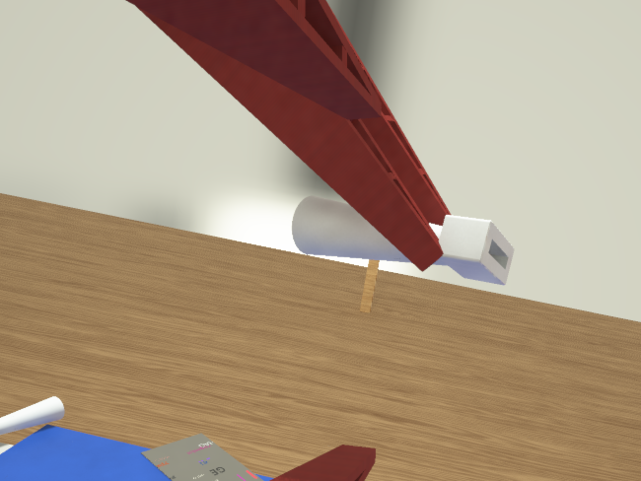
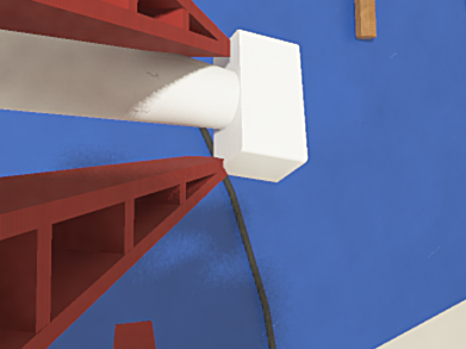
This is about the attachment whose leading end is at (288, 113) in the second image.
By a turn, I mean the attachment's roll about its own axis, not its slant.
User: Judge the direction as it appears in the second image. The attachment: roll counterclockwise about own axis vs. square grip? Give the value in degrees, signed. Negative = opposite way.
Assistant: 26
